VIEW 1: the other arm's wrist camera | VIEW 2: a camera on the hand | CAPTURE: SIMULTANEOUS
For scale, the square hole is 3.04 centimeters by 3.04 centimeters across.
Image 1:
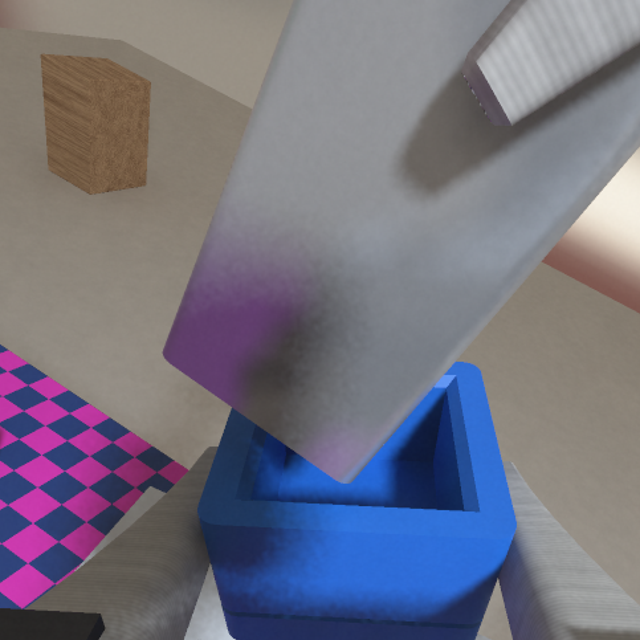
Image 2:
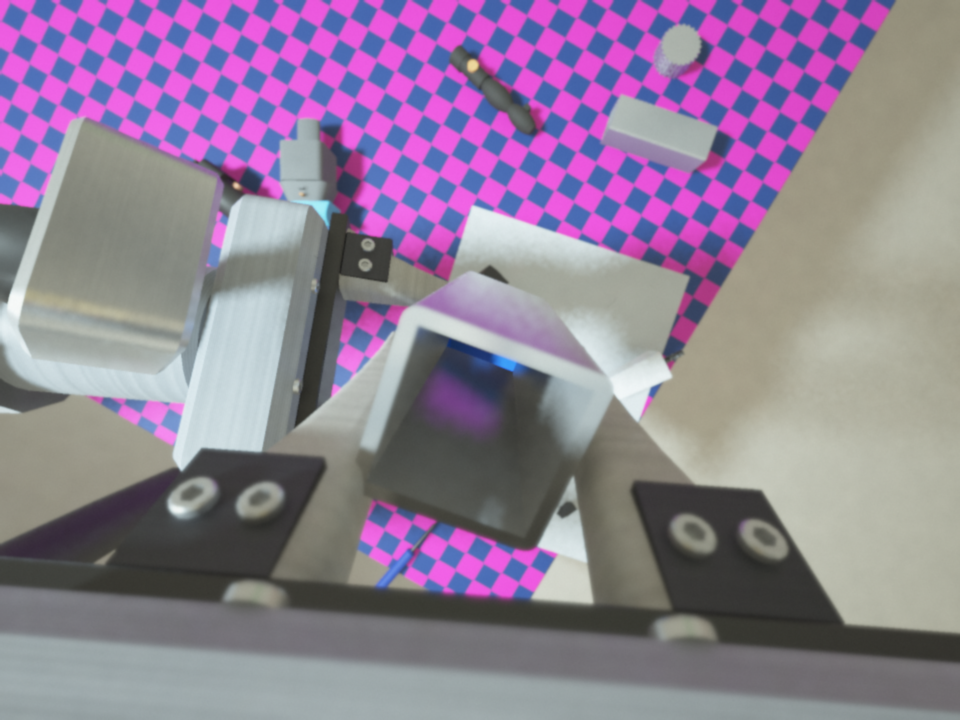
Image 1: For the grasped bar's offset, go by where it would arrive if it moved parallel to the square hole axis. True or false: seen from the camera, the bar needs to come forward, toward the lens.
True
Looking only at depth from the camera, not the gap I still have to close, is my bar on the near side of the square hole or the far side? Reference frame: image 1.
It's on the far side.
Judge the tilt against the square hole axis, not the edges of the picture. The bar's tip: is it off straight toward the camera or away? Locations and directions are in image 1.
Away, by 4°.
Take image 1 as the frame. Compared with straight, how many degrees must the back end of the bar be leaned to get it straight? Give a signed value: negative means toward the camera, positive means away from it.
+4°
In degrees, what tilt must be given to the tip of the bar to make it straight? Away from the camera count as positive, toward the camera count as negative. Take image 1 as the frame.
-4°
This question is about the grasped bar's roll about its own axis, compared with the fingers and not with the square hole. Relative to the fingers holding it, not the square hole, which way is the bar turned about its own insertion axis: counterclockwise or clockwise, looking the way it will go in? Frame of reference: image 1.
Clockwise
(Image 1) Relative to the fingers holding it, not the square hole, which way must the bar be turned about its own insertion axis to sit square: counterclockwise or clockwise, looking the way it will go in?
Counterclockwise
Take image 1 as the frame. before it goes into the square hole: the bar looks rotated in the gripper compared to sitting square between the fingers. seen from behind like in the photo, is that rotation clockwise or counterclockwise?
clockwise
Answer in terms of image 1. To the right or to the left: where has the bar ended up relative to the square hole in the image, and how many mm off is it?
To the left, 10 mm
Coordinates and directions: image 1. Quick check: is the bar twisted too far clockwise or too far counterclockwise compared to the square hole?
clockwise
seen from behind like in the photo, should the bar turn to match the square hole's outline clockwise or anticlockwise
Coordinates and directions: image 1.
anticlockwise
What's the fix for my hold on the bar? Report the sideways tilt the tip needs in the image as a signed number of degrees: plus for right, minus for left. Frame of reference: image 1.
28°
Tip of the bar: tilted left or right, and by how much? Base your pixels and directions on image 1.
Left by 28°
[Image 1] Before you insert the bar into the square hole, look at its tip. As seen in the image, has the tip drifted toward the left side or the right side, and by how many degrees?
The left side, 28 degrees
